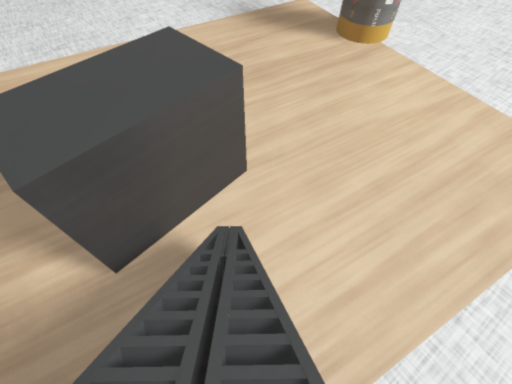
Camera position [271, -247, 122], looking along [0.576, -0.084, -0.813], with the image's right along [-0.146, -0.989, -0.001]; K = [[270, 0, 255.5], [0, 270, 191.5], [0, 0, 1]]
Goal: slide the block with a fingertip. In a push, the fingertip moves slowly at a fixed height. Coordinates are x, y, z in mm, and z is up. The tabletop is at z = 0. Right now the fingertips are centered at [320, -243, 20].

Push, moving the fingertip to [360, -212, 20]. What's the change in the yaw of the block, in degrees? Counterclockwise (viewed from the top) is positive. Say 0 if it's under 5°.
0
